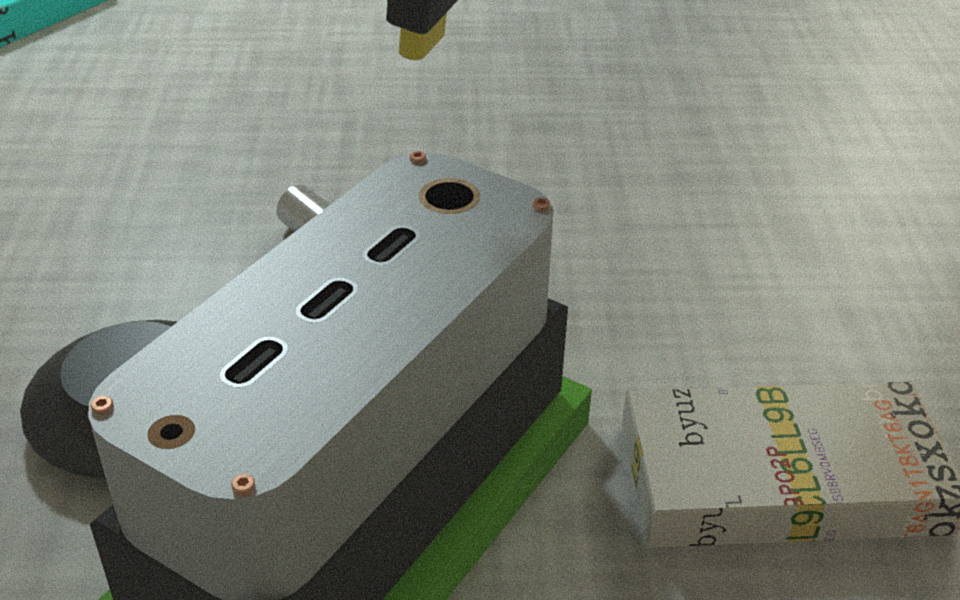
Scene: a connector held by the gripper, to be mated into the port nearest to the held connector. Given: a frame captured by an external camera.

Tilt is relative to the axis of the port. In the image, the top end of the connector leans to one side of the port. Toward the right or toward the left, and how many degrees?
Toward the right, 6°

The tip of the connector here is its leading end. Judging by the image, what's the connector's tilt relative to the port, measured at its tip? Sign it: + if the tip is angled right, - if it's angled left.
-6°

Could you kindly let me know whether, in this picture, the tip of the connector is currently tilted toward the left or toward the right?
The tip is tilted toward the left.

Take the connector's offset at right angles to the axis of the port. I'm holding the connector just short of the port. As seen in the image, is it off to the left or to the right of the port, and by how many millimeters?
To the right, 7.4 mm

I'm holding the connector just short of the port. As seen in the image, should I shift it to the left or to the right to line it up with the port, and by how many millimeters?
To the left, 7.4 mm

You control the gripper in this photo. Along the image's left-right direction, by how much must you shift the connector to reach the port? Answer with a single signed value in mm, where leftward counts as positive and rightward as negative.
+7.4 mm

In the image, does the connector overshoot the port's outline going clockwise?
No.

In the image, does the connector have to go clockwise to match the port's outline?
Yes.

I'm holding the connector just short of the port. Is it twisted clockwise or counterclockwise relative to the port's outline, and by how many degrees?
Counterclockwise, 10 degrees.

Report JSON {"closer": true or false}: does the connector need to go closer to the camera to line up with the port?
{"closer": false}

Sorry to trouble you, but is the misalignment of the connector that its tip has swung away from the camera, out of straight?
Yes
